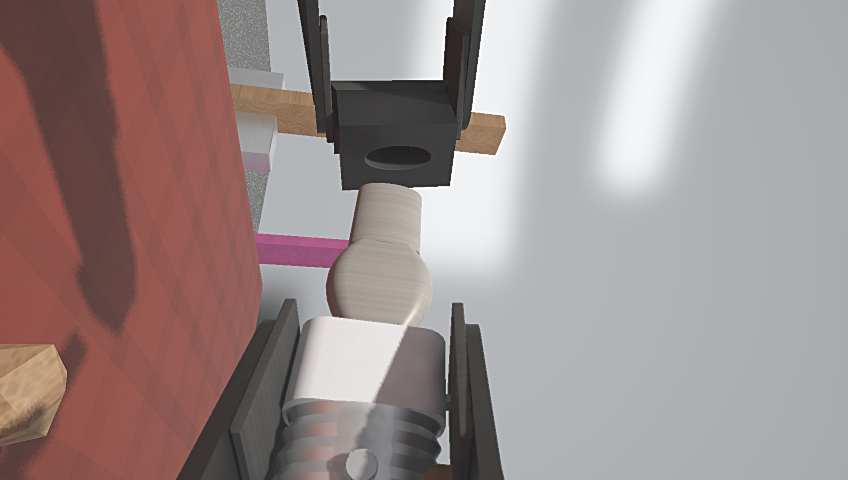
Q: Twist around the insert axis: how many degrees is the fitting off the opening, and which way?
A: 5°, clockwise
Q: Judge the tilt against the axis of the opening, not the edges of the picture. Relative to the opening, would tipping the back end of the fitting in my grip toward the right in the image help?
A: Yes
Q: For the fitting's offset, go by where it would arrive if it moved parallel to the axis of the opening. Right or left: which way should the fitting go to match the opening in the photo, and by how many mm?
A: Right, 3.9 mm
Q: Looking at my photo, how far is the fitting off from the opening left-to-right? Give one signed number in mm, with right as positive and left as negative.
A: -3.9 mm
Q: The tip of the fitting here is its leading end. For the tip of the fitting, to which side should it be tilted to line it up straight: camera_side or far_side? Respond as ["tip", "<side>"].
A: ["tip", "camera_side"]
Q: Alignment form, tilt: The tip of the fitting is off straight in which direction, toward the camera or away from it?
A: The tip is off straight by 2° away from the camera.
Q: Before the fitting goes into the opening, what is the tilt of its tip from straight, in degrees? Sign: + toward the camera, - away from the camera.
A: -2°
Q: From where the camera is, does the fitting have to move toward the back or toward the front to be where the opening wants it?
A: front
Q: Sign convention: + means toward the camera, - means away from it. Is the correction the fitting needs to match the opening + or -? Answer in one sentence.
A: The correction is +.
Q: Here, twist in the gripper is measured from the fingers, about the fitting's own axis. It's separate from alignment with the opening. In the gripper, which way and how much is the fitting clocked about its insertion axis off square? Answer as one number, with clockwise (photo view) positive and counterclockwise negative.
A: 9°
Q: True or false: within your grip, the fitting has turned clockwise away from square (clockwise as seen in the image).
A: True
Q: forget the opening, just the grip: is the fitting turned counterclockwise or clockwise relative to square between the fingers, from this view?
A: clockwise
